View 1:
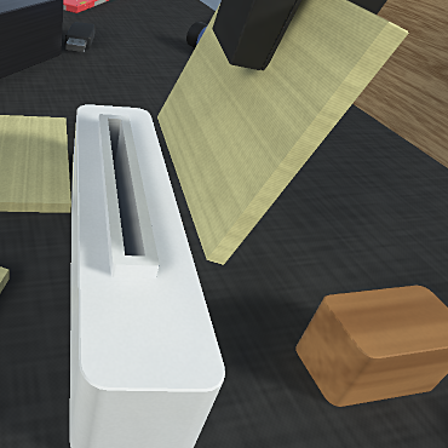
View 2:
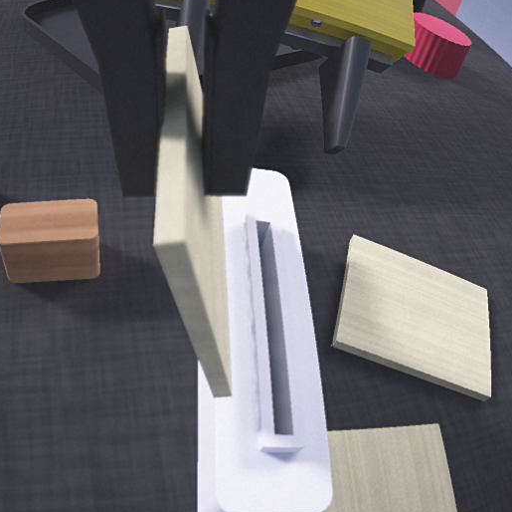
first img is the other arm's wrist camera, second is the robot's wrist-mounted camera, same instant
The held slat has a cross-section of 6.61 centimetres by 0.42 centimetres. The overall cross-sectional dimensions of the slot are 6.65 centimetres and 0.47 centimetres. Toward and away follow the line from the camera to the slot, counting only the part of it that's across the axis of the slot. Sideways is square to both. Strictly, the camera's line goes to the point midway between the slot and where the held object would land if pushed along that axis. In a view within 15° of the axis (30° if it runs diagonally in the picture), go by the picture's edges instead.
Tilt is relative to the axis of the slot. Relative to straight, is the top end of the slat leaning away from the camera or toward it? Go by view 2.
It leans 7.2 degrees toward the camera.
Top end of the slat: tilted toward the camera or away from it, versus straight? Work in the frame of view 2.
Toward
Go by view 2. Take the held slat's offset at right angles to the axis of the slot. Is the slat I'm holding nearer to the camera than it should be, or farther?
It's farther than it should be.
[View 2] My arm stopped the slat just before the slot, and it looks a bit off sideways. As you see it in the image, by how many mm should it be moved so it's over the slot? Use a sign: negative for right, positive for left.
-16.7 mm
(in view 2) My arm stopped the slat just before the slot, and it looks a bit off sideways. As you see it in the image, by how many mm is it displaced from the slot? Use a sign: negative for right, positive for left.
+16.7 mm
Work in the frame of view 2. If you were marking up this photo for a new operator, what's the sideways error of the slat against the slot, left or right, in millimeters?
Left, 16.7 mm
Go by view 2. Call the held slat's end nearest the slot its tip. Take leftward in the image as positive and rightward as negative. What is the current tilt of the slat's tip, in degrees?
-16.5°
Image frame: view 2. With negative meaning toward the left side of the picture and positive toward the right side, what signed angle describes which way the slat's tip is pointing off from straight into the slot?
+16.5°
